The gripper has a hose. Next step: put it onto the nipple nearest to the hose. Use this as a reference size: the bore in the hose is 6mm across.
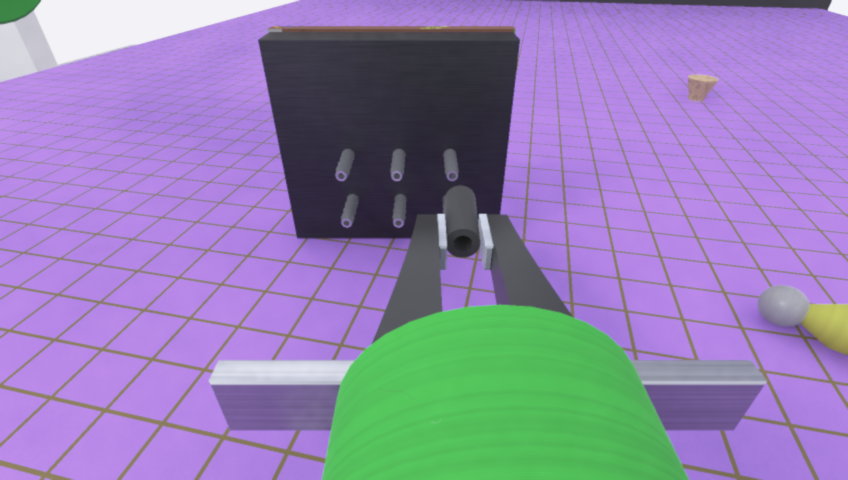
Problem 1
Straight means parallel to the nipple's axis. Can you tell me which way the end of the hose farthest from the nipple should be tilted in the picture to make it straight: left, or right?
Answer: Right

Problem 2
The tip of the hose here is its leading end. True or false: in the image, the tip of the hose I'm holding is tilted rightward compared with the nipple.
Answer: True

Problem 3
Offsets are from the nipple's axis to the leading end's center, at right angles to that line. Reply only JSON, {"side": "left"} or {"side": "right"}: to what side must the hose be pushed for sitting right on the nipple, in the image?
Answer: {"side": "left"}
